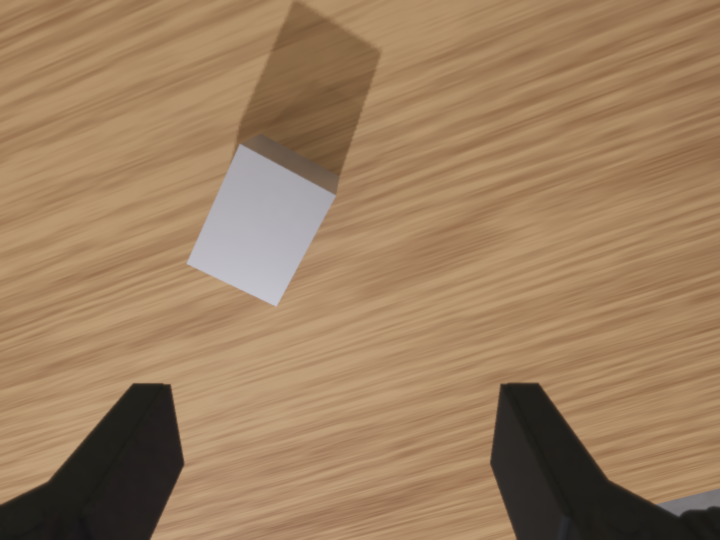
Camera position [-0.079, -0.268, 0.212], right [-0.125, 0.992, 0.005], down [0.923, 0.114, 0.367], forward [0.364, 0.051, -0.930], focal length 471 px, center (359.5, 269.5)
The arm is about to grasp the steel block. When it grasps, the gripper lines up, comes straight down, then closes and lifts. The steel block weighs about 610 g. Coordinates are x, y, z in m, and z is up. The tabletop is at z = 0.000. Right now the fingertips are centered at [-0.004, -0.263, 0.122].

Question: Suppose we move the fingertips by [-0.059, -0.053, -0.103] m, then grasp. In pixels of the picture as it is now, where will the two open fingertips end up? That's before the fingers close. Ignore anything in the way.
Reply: [132, 108] and [324, 108]

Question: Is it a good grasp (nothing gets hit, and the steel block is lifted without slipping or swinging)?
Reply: No
